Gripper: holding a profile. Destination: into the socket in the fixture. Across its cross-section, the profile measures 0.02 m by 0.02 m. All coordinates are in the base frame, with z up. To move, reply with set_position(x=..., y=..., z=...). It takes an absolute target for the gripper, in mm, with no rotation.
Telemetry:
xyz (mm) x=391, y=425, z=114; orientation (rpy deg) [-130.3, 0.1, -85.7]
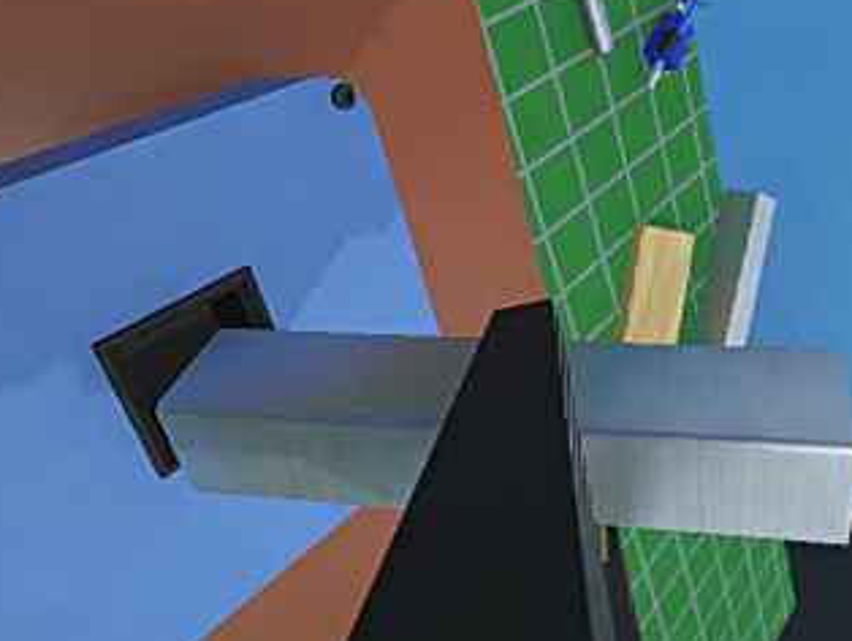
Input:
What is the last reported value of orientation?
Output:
[-130.3, 0.1, -85.7]
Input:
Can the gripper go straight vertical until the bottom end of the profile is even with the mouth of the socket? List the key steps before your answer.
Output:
Now at x=391, y=425, z=114
Move by x=0, y=0, z=-7
x: 391 + 0 = 391
y: 425 + 0 = 425
z: 114 - 7 = 107
=> set_position(x=391, y=425, z=107)
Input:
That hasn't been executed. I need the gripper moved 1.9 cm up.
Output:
set_position(x=391, y=425, z=133)
